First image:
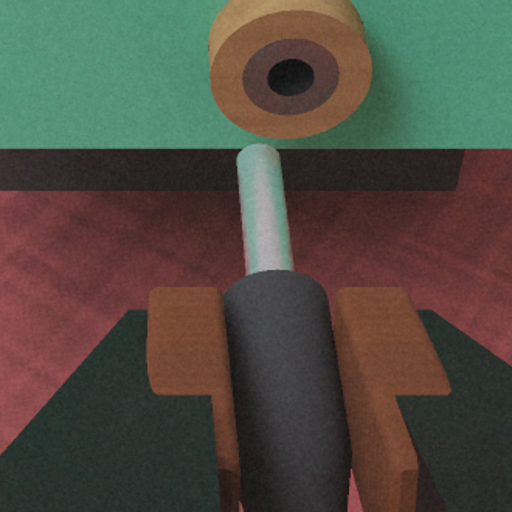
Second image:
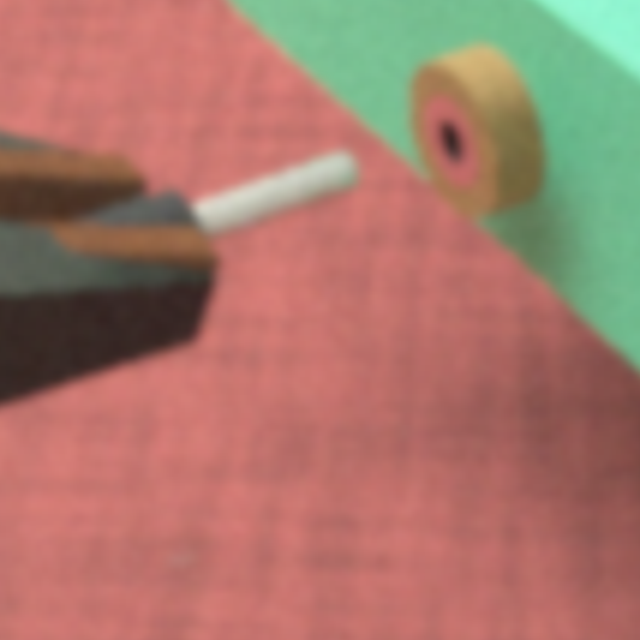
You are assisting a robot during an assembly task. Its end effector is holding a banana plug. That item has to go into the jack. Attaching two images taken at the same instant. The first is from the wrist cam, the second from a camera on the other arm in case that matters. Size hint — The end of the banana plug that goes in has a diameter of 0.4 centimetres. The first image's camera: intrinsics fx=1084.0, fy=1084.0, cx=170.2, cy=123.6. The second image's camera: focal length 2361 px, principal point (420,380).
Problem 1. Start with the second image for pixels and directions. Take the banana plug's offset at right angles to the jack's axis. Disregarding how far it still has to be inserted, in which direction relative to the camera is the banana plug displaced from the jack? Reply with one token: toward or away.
away

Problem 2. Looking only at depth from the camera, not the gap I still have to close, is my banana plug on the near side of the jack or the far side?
It's on the far side.

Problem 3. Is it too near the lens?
No
